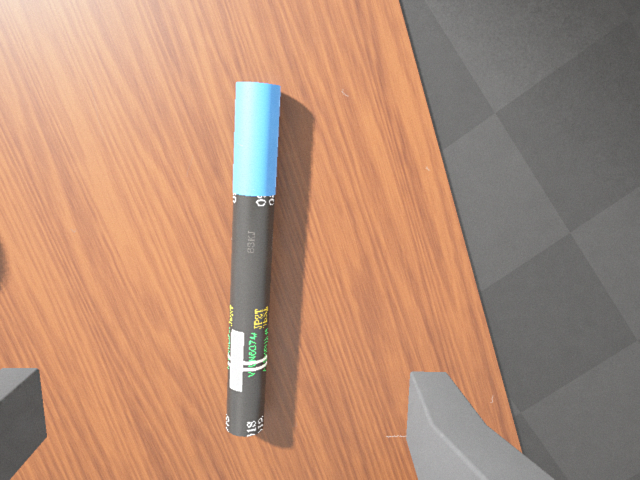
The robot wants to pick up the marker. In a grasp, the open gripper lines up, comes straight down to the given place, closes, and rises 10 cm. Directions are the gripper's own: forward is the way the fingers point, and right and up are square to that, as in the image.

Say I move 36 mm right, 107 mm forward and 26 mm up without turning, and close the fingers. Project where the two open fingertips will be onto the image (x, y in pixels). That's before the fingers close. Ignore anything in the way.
(273, 197) and (454, 200)

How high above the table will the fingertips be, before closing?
4 mm

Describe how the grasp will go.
A finger hits the marker on the way in.

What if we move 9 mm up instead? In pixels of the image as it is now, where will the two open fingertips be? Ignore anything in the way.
(38, 361) and (410, 365)

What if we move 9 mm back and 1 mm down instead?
(17, 433) and (416, 436)

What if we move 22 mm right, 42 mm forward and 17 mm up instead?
(199, 264) and (463, 267)
